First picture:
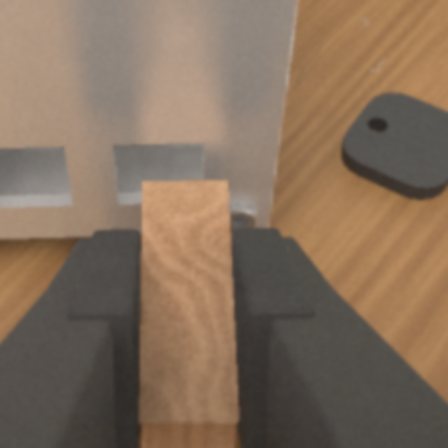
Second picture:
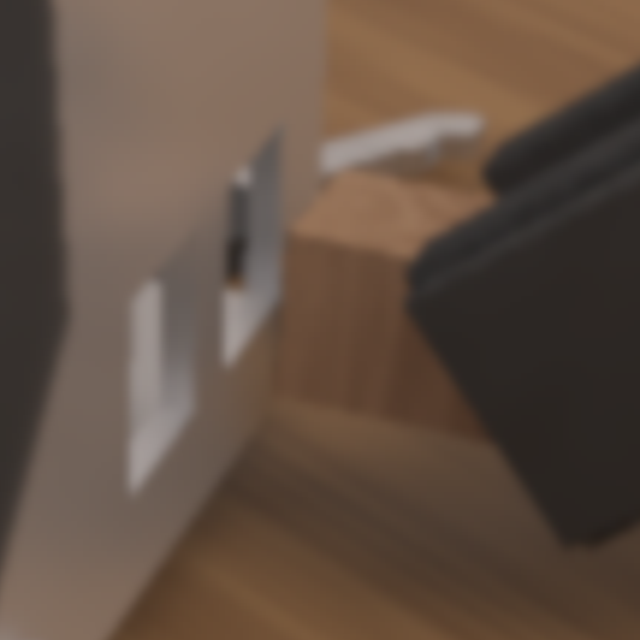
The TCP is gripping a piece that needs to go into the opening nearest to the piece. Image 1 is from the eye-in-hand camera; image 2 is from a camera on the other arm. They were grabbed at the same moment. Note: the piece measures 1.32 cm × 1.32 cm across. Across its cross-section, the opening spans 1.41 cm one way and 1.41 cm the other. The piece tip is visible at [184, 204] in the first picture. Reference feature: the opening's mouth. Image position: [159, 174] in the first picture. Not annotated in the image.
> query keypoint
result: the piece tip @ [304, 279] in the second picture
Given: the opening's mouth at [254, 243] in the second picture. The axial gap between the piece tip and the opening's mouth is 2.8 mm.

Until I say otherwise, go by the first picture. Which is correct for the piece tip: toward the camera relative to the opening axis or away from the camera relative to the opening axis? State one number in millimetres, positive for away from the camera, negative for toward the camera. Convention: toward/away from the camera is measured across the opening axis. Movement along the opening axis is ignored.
4.2
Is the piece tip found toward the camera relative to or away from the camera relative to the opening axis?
Away
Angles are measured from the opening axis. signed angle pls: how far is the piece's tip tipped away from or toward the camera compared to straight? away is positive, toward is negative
-4°
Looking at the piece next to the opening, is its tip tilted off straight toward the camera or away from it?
Its tip is tilted off toward the camera.
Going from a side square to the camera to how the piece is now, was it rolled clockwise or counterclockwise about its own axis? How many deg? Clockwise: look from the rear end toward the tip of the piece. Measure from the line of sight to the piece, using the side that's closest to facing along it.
Clockwise, 1°
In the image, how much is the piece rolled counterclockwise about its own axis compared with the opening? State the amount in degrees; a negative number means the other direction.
0
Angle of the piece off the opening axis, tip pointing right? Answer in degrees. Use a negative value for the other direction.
1
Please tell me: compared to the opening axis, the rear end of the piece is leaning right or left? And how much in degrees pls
Left, 1°
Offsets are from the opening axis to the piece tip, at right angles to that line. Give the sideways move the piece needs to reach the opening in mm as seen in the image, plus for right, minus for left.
-3.9 mm
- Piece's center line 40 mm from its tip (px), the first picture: [188, 438]
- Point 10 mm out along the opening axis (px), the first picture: [160, 223]
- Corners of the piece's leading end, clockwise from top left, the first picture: [142, 179], [227, 178], [224, 226], [145, 227]
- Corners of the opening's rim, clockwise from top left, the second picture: [283, 120], [278, 296], [223, 370], [227, 188]
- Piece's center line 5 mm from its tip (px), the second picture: [369, 293]
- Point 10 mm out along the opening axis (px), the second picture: [386, 261]
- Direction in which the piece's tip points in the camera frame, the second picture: [-0.96, -0.19, 0.21]
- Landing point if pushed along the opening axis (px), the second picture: [268, 275]
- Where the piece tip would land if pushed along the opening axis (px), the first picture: [184, 190]
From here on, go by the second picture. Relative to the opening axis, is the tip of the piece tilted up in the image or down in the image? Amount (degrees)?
Up, 4°
